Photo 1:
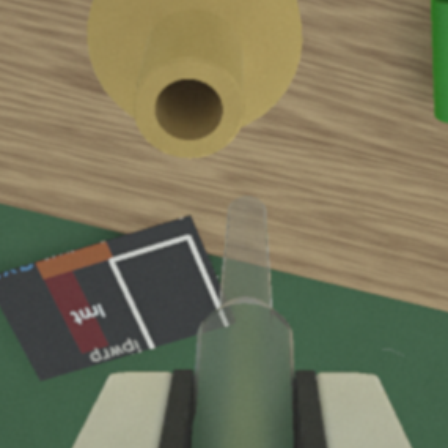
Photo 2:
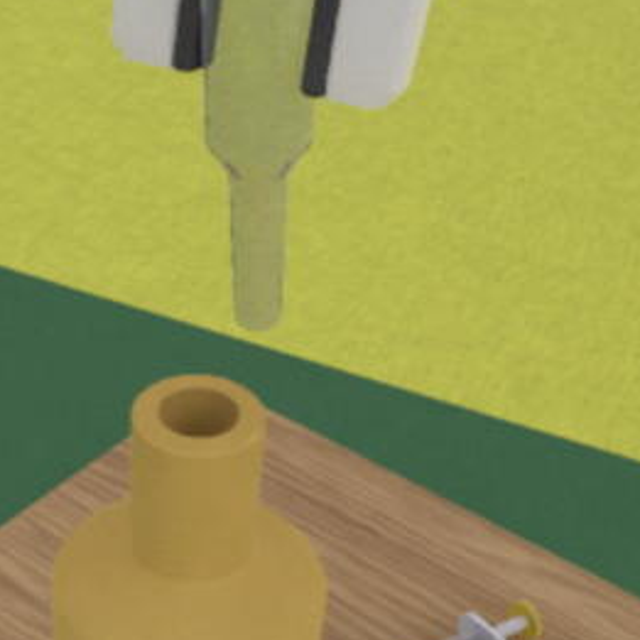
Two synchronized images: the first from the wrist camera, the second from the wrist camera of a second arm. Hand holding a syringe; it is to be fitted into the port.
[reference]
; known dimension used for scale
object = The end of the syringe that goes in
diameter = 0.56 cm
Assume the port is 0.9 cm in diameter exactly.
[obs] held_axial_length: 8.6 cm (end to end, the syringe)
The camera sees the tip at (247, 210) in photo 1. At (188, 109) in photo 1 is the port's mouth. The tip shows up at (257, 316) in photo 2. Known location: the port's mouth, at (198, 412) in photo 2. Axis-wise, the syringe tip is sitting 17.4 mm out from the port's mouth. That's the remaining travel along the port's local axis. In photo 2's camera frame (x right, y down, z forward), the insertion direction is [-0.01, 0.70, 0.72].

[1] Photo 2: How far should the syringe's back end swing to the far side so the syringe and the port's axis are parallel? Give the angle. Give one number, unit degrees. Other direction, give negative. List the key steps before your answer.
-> If it were straight, the syringe would be seen about 56° from end-on
It's seen about 50° from end-on
Its back end leans 56 - 50 = 6° to the near side, so its tip points to the far side
Answer: 6
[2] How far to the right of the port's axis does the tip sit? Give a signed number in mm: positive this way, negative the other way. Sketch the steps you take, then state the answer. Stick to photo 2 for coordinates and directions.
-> Tip at (257, 316), port at (198, 412)
Gap along the axis ≈ 17.4 mm
Pushed straight in, it lands at (245, 456)
Its miss has a component of 50.1 px right
Scale that way ≈ 9.35 px/mm
Offset = 50.1 / 9.35 = 5.4 mm
Answer: 5.4
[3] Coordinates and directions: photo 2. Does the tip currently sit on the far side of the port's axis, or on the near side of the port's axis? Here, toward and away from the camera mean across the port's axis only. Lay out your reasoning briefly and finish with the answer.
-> Photo 2: tip at (257, 316), port at (198, 412)
Photo 1: tip at (247, 210), port at (188, 109)
Let g be the gap along the axis, d the offset away from photo 2's camera, and s the offset to the right in photo 2
s ≈ 5.4 mm
In photo 2 it looks 9.6 mm out along the axis: 0.8 g + 0.6 d - 0.01 s = 9.6
In photo 1 it looks 11.2 mm out along the axis: 0.43 g - 0.82 d - 0.38 s = 11.2
Solving: g = 17.4 mm, d = -7.1 mm
Answer: Near side
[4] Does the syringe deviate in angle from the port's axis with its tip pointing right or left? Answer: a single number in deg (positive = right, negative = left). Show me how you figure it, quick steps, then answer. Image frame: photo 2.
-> Tip at (257, 316)
30 mm back along its center line: (259, 36)
If it were straight, that would be at (283, 16)
The difference has a component of 22.8 px left
At about 11.88 px/mm, that's 22.8 / 11.88 = 1.9 mm
Its back end leans asin(1.9 / 30) = 4° that way, so its tip points right
Answer: 4
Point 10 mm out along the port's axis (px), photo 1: (185, 145)
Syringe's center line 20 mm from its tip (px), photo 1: (245, 335)
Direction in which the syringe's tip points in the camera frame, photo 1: [-0.03, -0.52, 0.85]
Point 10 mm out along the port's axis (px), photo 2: (203, 335)
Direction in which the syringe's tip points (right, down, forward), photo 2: [0.06, 0.62, 0.78]
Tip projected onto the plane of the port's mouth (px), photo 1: (245, 143)
